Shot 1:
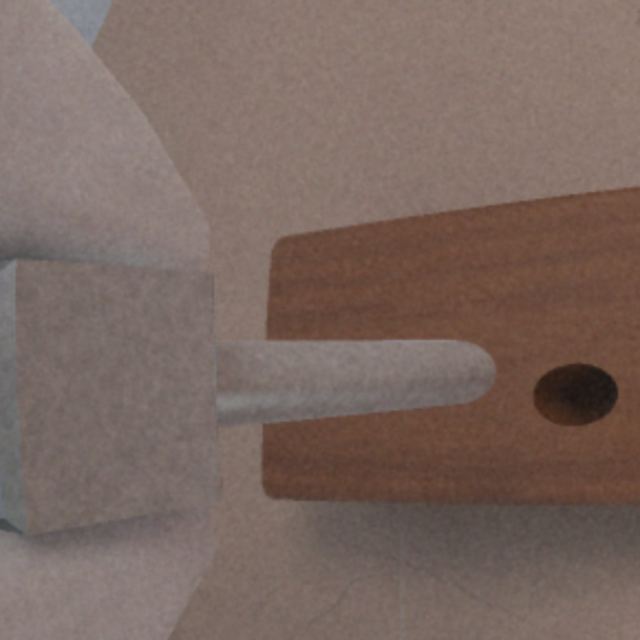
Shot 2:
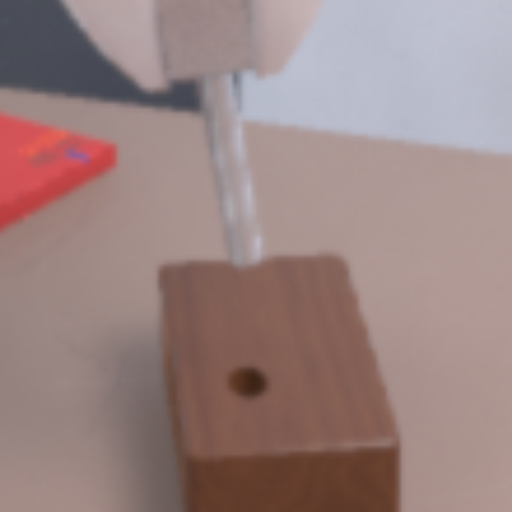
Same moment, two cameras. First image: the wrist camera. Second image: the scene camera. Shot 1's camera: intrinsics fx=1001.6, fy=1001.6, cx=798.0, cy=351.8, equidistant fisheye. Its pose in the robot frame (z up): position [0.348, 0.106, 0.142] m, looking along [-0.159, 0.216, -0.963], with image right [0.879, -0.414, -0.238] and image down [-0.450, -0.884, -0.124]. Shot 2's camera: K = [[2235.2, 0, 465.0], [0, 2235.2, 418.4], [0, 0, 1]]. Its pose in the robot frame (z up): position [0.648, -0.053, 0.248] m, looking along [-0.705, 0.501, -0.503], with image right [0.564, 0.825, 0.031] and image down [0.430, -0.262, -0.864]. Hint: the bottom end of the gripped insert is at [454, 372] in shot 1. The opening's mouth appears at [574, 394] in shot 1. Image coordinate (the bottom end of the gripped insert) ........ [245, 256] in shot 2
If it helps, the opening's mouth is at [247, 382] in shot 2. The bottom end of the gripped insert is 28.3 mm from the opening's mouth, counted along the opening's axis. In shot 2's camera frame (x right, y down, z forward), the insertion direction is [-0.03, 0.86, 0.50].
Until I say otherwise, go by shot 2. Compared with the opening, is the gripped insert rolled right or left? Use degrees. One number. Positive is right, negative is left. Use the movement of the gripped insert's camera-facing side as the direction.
-2
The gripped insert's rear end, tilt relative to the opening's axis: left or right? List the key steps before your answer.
Tip at [245, 256]
50 mm back along its center line: [203, 17]
If it were straight, that would be at [240, 15]
The difference has a component of 36.6 px left
At about 5.39 px/mm, that's 36.6 / 5.39 = 6.8 mm
Its rear end leans asin(6.8 / 50) = 8° that way, so its tip points right
Answer: Left
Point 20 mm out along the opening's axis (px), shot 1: [497, 379]
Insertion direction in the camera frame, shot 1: [0.24, 0.12, 0.96]
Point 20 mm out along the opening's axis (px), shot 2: [246, 294]
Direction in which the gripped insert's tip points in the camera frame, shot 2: [0.11, 0.86, 0.50]
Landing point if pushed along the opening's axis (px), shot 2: [247, 381]
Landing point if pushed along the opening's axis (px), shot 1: [572, 395]
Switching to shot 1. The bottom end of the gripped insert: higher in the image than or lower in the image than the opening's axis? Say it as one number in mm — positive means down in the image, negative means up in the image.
0.1
